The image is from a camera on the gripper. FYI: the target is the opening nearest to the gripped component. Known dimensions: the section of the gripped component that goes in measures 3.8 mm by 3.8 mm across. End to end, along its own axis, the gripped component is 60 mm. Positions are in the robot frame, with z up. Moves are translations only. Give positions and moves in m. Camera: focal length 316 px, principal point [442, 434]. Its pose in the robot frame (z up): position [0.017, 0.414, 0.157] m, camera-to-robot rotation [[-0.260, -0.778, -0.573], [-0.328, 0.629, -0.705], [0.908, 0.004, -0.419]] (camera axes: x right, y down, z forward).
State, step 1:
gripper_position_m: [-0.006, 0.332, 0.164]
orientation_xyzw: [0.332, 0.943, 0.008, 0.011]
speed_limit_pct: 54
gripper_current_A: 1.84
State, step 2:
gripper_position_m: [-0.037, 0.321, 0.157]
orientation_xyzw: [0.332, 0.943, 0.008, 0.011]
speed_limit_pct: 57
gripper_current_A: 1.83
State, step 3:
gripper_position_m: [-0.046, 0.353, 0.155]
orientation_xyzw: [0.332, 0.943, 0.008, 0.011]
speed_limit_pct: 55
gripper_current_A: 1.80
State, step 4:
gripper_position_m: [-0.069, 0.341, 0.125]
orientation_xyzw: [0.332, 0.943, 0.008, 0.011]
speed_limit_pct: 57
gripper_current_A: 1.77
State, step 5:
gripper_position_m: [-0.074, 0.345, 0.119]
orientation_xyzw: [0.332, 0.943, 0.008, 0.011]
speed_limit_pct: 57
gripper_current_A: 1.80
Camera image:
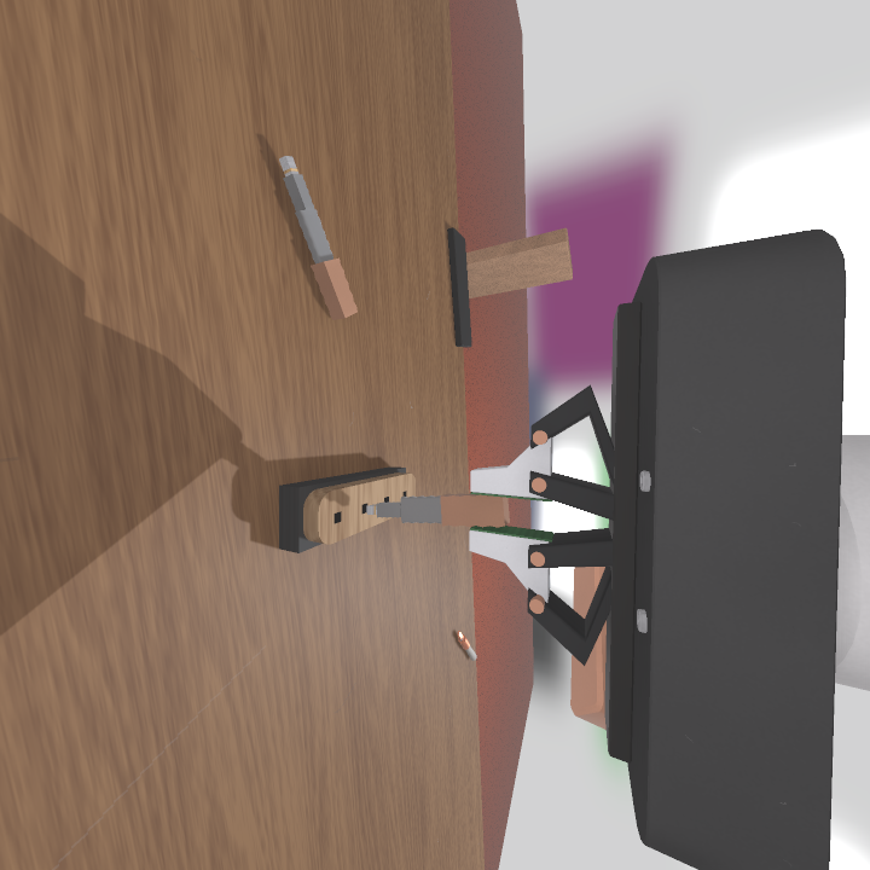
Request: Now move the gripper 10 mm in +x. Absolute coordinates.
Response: [-0.064, 0.345, 0.119]

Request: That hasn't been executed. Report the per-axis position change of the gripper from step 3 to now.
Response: [-0.028, -0.008, -0.036]

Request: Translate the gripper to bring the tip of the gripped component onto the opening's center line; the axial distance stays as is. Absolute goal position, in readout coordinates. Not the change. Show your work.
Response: Now at [-0.074, 0.345, 0.119]
Move by [-0.004, -0.003, 0.000]
x: -0.074 - 0.004 = -0.078
y: 0.345 - 0.003 = 0.342
z: 0.119 + 0.000 = 0.119
Answer: [-0.078, 0.342, 0.119]
